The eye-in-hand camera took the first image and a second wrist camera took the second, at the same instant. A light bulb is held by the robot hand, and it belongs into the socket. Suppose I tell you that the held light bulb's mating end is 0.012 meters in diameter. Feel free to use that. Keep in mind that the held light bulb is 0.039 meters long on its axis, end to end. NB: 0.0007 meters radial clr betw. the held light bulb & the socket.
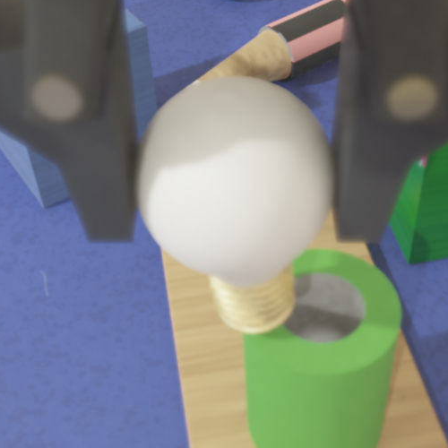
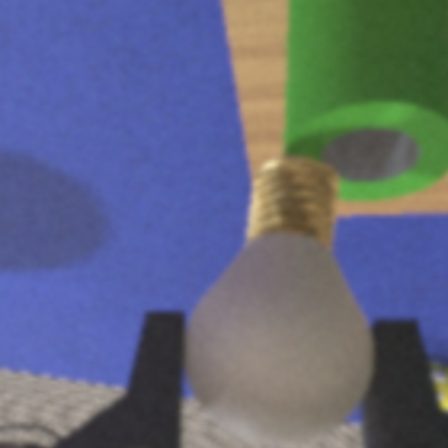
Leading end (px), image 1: (255, 300)
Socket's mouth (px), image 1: (320, 306)
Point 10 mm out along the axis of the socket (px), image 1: (322, 262)
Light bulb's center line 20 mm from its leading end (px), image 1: (240, 212)
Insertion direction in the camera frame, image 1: [0.04, 0.73, 0.68]
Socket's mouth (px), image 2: (369, 156)
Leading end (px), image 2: (297, 176)
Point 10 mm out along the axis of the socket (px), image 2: (370, 217)
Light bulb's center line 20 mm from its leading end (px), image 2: (281, 307)
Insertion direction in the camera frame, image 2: [0.11, -0.91, 0.40]
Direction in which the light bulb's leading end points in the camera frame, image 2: [0.18, -0.93, 0.32]
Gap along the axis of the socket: 3 mm
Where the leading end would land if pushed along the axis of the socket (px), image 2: (298, 157)
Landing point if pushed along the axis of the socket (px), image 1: (255, 313)
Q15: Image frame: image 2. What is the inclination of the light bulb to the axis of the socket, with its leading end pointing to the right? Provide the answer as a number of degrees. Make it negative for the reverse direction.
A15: 5
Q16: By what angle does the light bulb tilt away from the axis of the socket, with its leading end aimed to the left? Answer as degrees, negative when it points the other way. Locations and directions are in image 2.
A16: -5
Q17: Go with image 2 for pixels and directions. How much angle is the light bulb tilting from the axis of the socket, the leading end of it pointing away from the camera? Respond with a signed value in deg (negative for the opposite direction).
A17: -4
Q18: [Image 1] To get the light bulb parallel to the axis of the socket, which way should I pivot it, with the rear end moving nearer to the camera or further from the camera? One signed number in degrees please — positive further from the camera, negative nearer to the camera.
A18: 5
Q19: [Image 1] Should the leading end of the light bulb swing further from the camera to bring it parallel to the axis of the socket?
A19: No
